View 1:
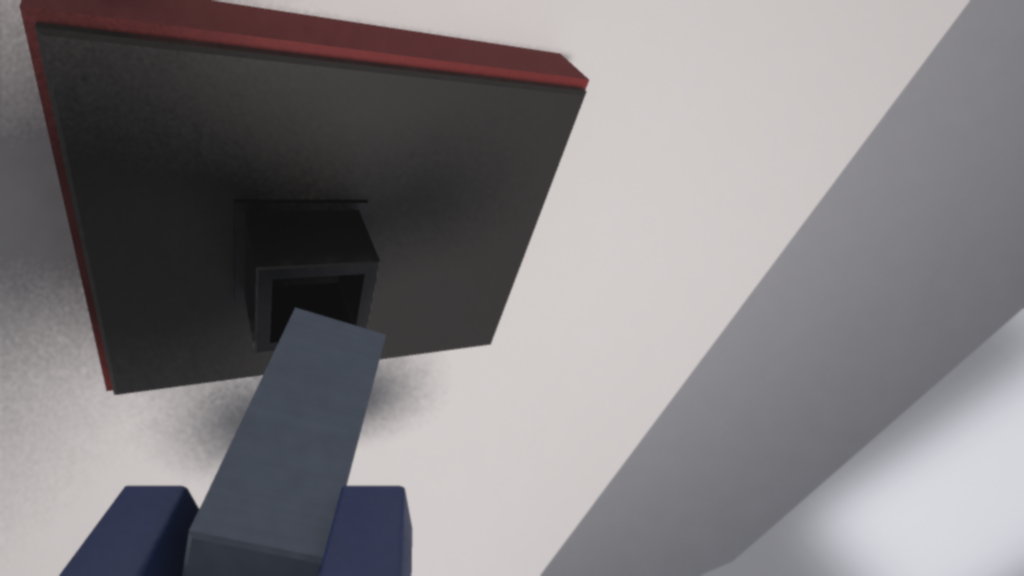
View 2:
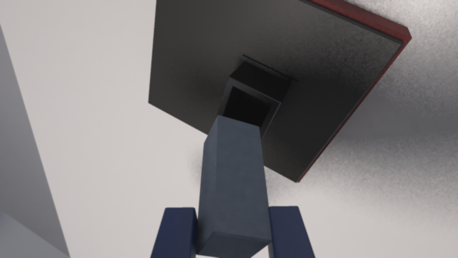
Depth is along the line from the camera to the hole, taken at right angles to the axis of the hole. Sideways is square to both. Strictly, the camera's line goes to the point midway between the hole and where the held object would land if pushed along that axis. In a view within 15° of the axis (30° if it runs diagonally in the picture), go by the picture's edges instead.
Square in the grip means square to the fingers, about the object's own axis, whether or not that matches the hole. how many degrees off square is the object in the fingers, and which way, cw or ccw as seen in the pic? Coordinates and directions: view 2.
23° cw
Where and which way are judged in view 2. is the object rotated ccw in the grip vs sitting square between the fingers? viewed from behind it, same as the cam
no
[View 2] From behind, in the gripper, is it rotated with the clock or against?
with
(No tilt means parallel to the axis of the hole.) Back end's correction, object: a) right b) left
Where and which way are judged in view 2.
b
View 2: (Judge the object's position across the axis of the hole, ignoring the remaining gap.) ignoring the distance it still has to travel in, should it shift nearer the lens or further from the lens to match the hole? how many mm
nearer the lens, 2.5 mm
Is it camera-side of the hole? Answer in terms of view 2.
No.
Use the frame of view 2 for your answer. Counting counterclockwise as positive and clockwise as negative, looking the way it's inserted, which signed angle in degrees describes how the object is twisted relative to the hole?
-7°
